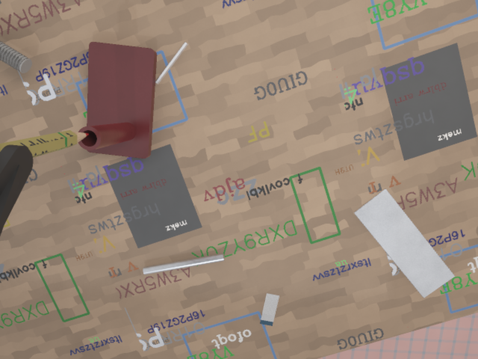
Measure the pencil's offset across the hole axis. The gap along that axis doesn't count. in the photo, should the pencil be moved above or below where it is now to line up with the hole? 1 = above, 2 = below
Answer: 2
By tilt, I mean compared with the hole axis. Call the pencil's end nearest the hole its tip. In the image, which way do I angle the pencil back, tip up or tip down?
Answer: Tip down
